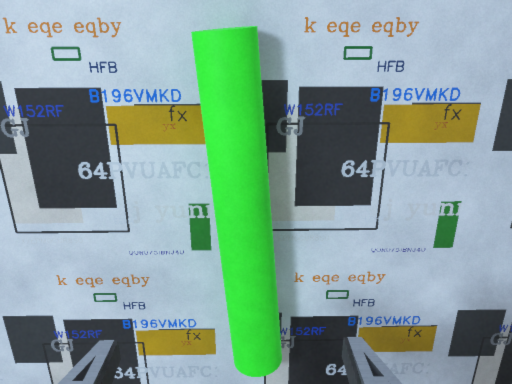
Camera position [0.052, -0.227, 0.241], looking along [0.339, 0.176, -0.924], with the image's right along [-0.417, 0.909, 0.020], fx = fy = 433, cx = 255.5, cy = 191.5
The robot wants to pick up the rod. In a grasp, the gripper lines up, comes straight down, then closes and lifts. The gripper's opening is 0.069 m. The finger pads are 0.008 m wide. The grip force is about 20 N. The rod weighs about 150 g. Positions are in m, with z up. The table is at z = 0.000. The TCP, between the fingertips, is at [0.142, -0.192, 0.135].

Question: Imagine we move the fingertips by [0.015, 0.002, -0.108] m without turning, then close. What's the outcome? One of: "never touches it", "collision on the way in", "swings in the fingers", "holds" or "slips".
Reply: slips

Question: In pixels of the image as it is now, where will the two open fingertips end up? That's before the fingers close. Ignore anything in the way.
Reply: [168, 230] and [293, 229]
